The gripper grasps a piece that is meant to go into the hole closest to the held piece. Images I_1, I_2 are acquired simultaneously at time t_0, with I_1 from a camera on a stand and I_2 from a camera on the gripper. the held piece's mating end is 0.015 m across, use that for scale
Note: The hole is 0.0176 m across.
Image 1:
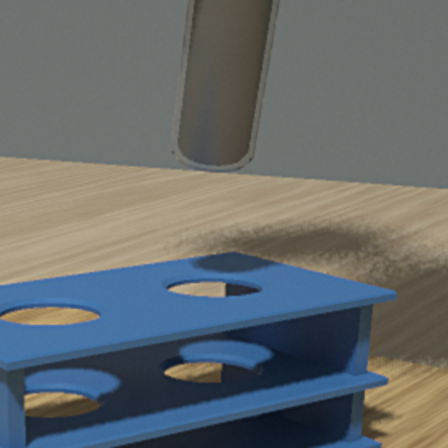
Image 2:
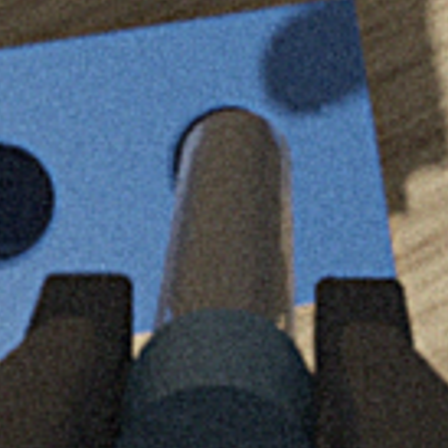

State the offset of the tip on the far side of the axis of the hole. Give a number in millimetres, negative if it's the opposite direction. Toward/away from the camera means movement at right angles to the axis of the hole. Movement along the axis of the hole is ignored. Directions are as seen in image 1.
+3

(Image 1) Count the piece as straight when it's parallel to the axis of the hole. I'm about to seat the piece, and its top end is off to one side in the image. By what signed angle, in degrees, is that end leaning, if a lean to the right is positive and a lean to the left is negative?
5.4°

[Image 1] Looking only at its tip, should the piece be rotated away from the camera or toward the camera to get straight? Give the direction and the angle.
Toward the camera, 18.3°

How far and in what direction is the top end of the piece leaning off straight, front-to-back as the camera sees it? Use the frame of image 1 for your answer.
18.3° toward the camera

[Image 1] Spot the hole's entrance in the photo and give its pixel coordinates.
[214, 284]

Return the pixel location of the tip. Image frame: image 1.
[211, 155]

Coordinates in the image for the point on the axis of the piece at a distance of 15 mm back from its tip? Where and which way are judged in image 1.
[223, 74]

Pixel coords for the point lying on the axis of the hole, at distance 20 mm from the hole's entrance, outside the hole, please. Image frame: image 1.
[219, 173]

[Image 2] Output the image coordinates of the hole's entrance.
[229, 164]

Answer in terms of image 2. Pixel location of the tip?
[237, 158]

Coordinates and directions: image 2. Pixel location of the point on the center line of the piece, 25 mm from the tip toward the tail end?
[230, 248]

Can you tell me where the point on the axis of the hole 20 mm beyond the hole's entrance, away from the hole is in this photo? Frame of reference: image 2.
[235, 179]

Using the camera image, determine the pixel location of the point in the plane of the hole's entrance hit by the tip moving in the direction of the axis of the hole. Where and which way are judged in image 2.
[229, 144]

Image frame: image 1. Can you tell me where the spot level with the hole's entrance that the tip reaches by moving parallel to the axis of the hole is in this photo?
[206, 281]
